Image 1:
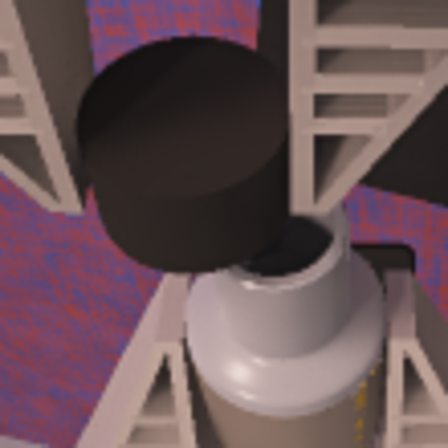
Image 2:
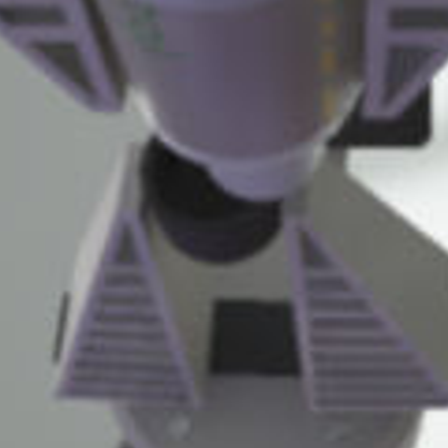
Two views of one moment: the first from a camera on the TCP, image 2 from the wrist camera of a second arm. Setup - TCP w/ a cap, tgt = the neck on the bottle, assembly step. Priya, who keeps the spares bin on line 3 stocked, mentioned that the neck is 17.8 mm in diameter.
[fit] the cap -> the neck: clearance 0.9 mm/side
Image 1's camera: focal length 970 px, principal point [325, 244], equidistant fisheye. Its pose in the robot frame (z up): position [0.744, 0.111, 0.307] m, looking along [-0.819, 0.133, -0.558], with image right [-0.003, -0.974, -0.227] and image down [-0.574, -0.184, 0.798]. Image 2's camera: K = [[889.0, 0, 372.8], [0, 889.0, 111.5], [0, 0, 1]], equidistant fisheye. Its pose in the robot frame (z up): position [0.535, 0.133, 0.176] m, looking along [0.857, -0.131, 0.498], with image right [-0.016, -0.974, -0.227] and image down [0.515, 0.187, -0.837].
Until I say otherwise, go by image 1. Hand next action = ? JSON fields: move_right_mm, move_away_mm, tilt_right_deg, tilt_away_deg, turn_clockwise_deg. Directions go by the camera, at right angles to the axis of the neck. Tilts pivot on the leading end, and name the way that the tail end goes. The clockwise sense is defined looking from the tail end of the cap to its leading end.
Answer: {"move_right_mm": 8.7, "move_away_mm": -1.8, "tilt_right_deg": -2, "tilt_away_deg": -2, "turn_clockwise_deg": 0}

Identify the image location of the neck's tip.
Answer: [275, 225]

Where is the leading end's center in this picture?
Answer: [196, 193]

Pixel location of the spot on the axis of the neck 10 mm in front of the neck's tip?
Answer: [270, 175]

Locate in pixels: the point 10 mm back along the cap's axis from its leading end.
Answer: [186, 136]

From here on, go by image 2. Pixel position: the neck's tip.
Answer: [263, 145]

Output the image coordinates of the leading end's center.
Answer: [209, 164]

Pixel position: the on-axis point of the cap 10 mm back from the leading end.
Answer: [219, 191]

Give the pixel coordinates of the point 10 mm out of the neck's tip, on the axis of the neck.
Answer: [268, 172]

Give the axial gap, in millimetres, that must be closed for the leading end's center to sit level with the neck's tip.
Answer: 6.6 mm

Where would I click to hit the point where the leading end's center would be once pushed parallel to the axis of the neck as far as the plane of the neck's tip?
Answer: [203, 145]

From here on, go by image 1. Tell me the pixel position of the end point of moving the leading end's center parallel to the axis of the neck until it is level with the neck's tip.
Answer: [202, 224]
